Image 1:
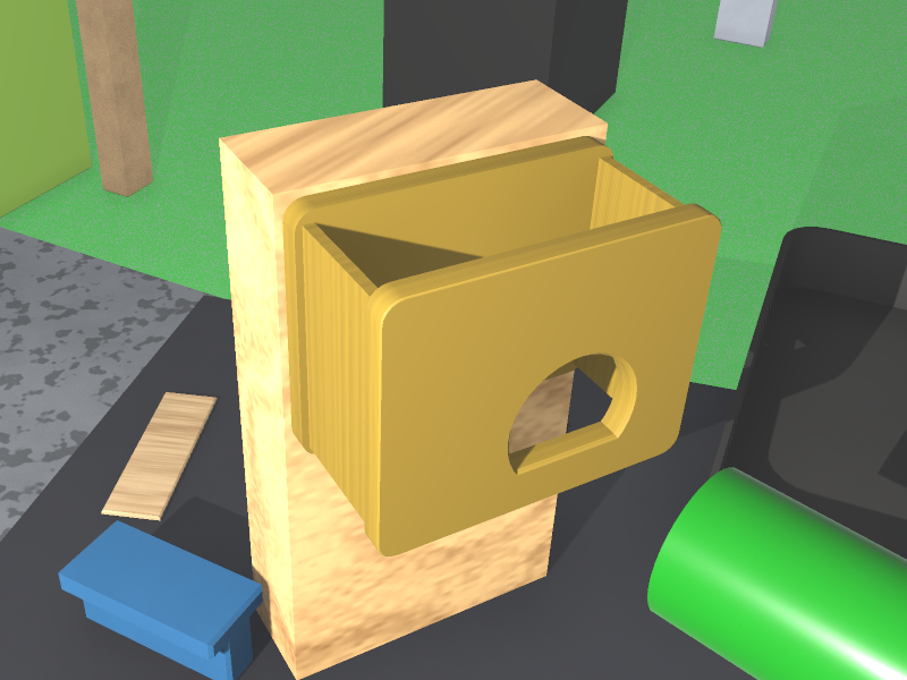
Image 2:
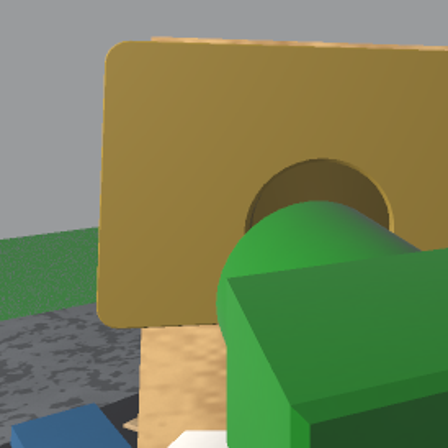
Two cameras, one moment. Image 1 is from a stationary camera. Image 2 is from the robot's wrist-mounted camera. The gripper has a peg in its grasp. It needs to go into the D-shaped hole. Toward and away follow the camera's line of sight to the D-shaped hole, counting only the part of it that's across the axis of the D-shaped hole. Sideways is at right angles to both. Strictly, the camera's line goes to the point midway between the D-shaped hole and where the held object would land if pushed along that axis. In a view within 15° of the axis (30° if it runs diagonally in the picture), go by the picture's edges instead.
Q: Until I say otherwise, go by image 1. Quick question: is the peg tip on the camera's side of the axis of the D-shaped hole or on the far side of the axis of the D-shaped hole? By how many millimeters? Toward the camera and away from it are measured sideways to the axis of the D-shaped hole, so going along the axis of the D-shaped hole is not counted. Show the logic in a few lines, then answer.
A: Image 1: tip at (696, 541), D-shaped hole at (574, 420)
Image 2: tip at (310, 289), D-shaped hole at (320, 231)
Let g be the gap along the axis, d the offset away from image 1's camera, and s the offset downward in image 1
s ≈ 0.7 mm
In image 1 it looks 37.2 mm out along the axis: 0.8 g + 0.6 d = 37.2
In image 2 it looks 0.6 mm across the axis (right is positive): 0.78 d - 0.63 s = 0.6
Solving: g = 45.5 mm, d = 1.3 mm
Answer: Far side, 1.3 mm

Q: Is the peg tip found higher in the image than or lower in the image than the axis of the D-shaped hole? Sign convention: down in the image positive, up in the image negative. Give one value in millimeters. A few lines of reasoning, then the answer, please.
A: Tip at (696, 541), D-shaped hole at (574, 420)
Gap along the axis ≈ 45.5 mm
Pushed straight in, it lands at (574, 424)
Its miss has a component of 2.7 px down in the image
Scale that way ≈ 4.06 px/mm
Offset = 2.7 / 4.06 = 0.7 mm
Answer: 0.7

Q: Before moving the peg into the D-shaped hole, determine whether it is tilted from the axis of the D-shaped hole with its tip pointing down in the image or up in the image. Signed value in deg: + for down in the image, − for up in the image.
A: 13

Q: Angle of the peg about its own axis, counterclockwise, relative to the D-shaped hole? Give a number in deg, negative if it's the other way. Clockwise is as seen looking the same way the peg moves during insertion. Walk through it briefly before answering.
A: Across its tip, its midline runs from (648, 586) to (739, 500)
Matched to the D-shaped hole, that would run from (649, 584) to (739, 501)
So it's rolled about 2° counterclockwise
Answer: 2

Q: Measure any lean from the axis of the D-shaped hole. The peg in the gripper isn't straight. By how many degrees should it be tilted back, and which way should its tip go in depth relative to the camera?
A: 10°, tip away from the camera
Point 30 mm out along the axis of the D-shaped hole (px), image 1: (651, 494)
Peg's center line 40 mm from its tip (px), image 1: (868, 642)
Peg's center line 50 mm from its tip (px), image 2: (388, 381)
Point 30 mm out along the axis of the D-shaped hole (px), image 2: (313, 261)
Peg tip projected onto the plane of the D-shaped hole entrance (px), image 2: (321, 236)
